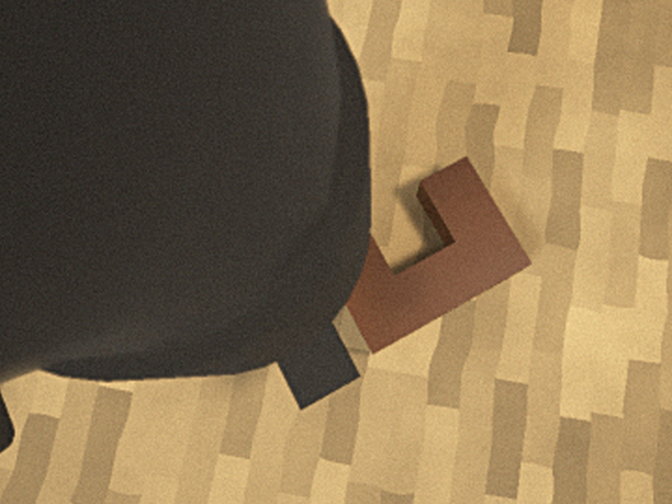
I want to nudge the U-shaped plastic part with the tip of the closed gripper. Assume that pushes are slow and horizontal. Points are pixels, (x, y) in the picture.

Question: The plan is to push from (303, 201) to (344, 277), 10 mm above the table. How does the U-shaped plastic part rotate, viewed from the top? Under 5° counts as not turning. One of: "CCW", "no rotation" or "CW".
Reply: CCW
